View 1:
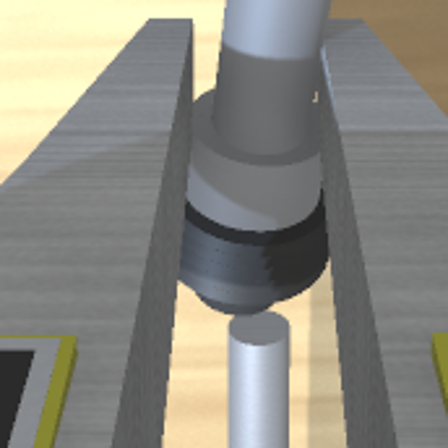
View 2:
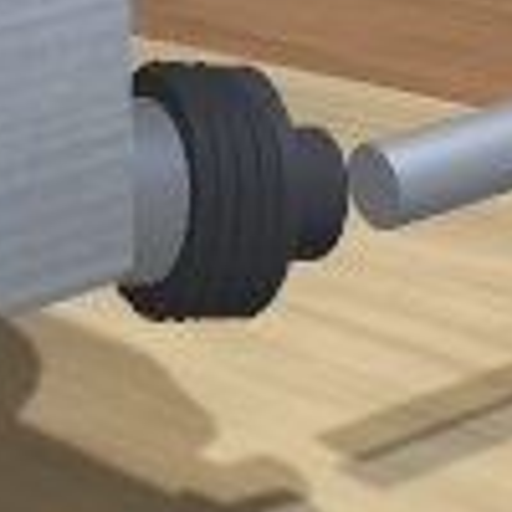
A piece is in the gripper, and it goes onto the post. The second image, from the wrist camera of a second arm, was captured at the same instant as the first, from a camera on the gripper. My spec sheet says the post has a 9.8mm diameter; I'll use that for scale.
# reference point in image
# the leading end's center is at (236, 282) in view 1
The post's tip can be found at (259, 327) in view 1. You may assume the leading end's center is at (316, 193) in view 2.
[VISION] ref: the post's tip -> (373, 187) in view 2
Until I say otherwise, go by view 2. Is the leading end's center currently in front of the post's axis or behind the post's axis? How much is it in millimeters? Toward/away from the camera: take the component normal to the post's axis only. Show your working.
View 2: leading end at (316, 193), post at (373, 187)
View 1: leading end at (236, 282), post at (259, 327)
Let g be the gap along the axis, d the offset away from view 2's camera, and s the offset downward in view 2
s ≈ -1.2 mm
In view 2 it looks 5.8 mm out along the axis: 0.84 g + 0.55 d = 5.8
In view 1 it looks -3.4 mm across the axis (right is positive): 0.94 d - 0.33 s = -3.4
Solving: g = 9.5 mm, d = -4.0 mm
Final answer: 4.0 mm in front

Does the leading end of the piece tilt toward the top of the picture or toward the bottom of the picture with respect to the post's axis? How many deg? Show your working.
Leading end at (316, 193)
10 mm back along its center line: (230, 192)
If it were straight, that would be at (236, 217)
The difference has a component of 25.9 px toward the top of the picture
At about 9.87 px/mm, that's 25.9 / 9.87 = 2.6 mm
Its tail end leans asin(2.6 / 10) = 15° that way, so its leading end points toward the bottom of the picture
Final answer: 15° down

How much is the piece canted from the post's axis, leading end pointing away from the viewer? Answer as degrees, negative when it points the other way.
-2
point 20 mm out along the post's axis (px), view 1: (259, 213)
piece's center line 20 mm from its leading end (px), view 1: (251, 183)
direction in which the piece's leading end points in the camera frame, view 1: [-0.13, 0.84, 0.53]
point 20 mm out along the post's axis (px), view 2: (218, 235)
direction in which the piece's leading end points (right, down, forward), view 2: [0.81, -0.03, 0.59]
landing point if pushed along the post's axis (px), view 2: (390, 171)
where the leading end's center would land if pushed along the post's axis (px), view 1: (236, 336)

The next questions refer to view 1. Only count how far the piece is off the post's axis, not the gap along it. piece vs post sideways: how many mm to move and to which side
3.5 mm, right
